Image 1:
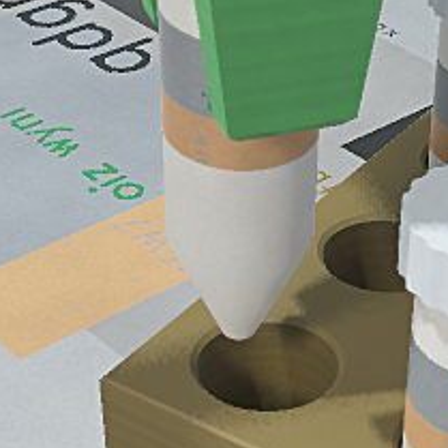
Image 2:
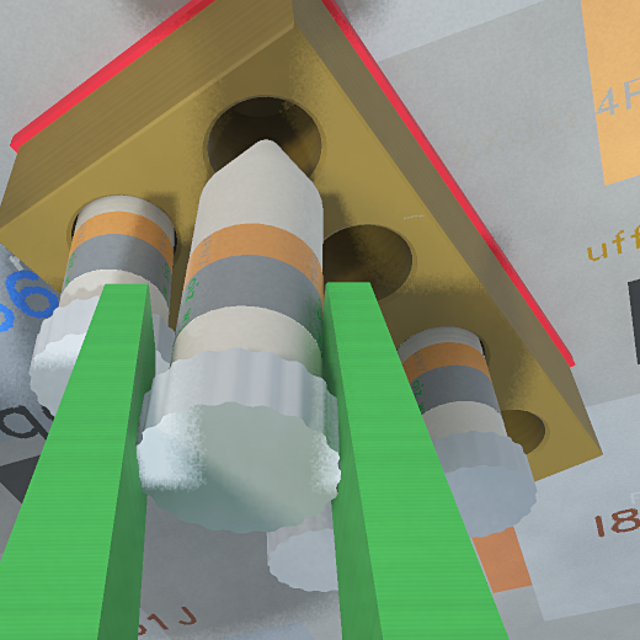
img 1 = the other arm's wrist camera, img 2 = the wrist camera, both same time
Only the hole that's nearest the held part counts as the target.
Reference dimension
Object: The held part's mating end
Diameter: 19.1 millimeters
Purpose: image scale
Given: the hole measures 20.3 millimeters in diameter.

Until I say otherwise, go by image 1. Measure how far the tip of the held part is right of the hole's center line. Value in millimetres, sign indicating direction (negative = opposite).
-4.0
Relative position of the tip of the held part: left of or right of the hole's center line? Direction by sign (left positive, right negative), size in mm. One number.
4.0
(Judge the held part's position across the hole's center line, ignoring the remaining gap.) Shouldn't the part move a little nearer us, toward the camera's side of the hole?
No
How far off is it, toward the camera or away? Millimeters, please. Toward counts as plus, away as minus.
+1.3 mm
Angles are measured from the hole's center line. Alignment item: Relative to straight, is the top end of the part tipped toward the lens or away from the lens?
The top end is tipped 4° toward the lens.
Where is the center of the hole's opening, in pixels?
(267, 360)
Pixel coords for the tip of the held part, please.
(239, 327)
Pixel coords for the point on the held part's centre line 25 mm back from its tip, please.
(240, 180)
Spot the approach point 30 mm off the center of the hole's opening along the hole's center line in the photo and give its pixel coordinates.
(267, 179)
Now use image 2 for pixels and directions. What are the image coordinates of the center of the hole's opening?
(264, 151)
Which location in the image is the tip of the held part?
(266, 152)
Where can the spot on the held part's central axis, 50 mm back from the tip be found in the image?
(246, 363)
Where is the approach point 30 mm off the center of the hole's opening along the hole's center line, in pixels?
(270, 257)
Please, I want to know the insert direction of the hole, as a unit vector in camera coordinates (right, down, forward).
[-0.01, -0.70, 0.71]
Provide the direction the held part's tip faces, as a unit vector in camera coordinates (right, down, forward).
[0.06, -0.70, 0.71]
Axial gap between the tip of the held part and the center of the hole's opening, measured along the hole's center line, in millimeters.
6.9 mm
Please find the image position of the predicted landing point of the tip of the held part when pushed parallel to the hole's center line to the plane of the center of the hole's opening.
(265, 130)
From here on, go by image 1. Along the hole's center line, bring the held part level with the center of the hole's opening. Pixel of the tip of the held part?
(239, 366)
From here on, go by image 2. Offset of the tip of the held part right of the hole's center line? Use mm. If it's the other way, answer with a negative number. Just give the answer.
0.3
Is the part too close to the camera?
Yes.
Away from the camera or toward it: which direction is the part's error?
Toward the camera.
